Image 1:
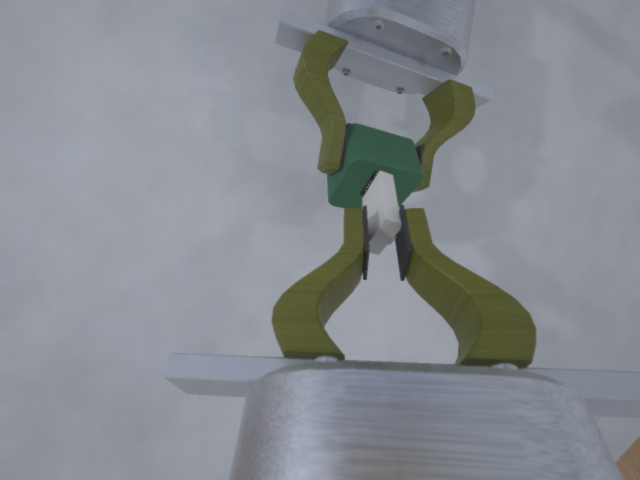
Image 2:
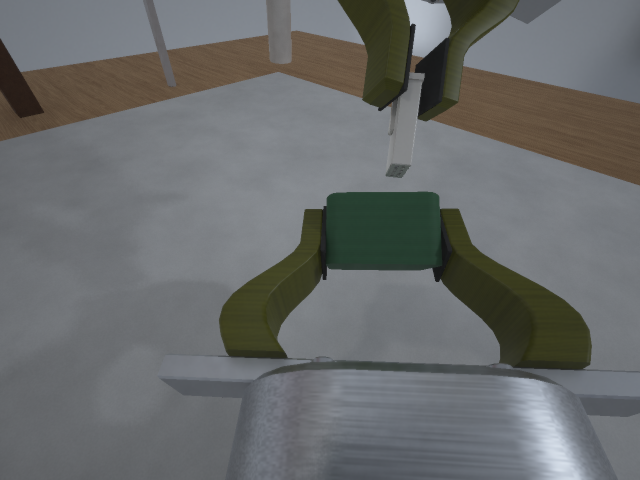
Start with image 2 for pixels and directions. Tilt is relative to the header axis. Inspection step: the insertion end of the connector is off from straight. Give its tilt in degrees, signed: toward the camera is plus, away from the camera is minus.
-5.9°
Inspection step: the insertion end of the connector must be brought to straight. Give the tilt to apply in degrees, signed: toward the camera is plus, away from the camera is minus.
5.9°
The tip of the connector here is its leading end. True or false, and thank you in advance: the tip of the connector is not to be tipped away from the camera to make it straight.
True
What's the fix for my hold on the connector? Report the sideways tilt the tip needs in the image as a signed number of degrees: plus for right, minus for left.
8.3°
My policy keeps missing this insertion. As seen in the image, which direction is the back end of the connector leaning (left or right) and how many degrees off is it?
Right, 8.3 degrees
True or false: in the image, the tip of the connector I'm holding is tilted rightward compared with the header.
False
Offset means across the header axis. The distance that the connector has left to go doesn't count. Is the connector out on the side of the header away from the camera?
No
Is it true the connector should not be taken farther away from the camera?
No
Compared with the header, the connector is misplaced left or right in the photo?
Right
